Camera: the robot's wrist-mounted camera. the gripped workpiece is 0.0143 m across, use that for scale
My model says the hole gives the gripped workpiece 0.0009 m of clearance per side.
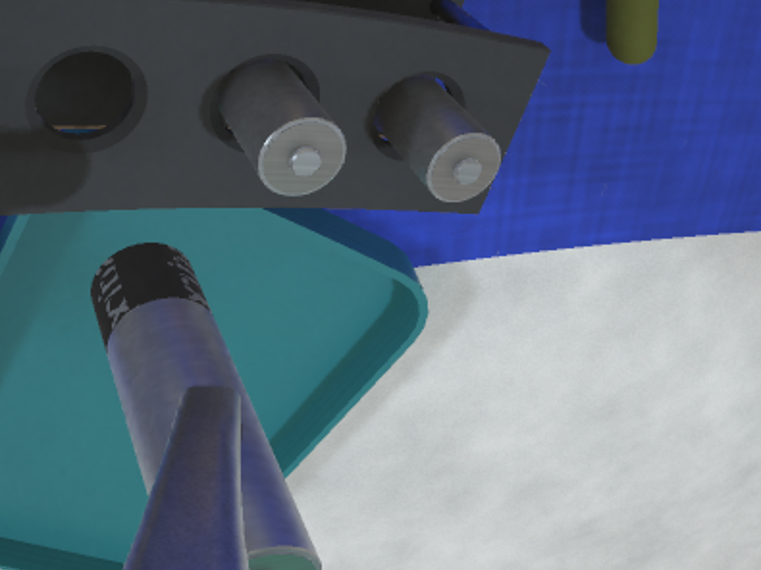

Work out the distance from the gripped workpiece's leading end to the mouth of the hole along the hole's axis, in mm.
33
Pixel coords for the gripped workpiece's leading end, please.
(142, 284)
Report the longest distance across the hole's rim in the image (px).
103
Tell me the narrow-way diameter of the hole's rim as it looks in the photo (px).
87
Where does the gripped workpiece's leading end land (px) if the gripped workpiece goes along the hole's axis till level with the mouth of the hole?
(100, 162)
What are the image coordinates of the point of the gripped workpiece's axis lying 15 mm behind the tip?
(167, 356)
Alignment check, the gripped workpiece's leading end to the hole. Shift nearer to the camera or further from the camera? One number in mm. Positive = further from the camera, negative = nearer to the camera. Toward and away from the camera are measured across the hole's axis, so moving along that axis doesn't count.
-12
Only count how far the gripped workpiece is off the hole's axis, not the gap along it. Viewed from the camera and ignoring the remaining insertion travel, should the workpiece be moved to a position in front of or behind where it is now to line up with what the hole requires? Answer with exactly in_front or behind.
in_front
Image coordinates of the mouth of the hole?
(87, 101)
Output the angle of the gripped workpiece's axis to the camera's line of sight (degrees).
39
